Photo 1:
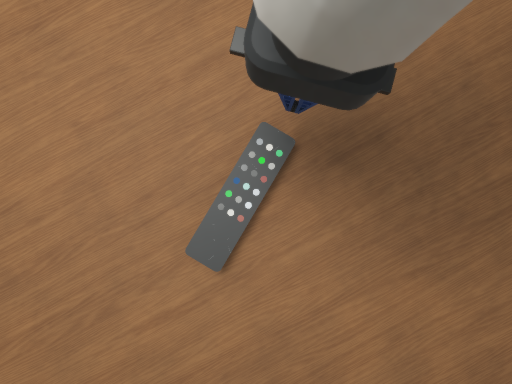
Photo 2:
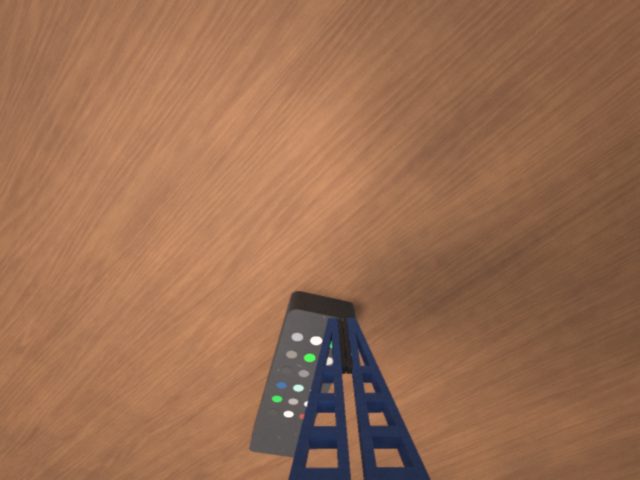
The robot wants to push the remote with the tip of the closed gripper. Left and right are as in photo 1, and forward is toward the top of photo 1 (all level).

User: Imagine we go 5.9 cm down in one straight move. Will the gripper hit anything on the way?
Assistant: Yes.
